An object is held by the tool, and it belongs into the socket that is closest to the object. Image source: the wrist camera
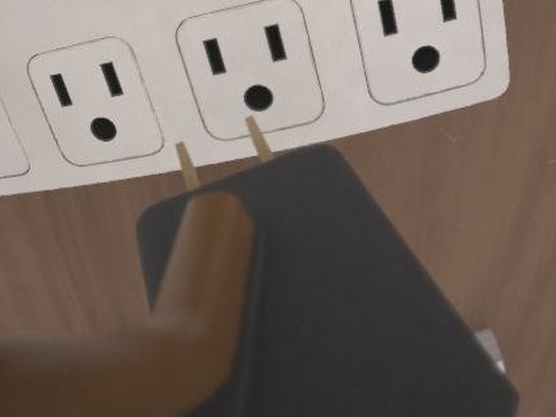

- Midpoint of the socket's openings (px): (251, 73)
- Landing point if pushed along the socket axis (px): (234, 114)
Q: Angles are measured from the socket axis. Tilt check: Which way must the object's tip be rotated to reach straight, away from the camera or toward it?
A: The tip must be rotated 3° away from the camera.
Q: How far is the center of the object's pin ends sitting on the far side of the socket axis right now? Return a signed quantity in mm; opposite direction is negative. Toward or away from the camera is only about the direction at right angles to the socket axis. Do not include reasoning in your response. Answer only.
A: 10.1
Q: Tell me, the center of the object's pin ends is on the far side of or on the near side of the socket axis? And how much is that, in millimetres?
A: 10.1 mm to the far side
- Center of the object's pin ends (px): (226, 163)
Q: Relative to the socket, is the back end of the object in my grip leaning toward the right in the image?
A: Yes
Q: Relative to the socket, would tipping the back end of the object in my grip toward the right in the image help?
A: No
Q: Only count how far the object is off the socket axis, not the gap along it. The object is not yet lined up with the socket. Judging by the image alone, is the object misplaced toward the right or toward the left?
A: Toward the left
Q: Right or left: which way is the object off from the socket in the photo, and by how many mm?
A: Left, 2.2 mm
